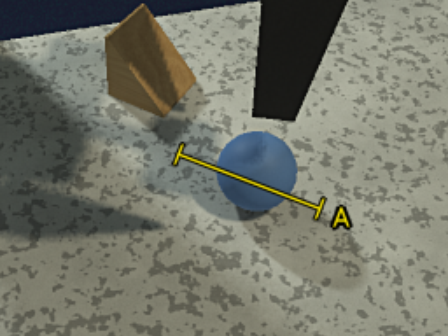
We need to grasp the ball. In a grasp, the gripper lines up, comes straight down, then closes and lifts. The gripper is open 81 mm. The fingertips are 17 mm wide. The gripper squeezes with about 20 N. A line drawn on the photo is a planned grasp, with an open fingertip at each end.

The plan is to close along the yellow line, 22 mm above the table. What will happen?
It's held firmly, and lifts cleanly.
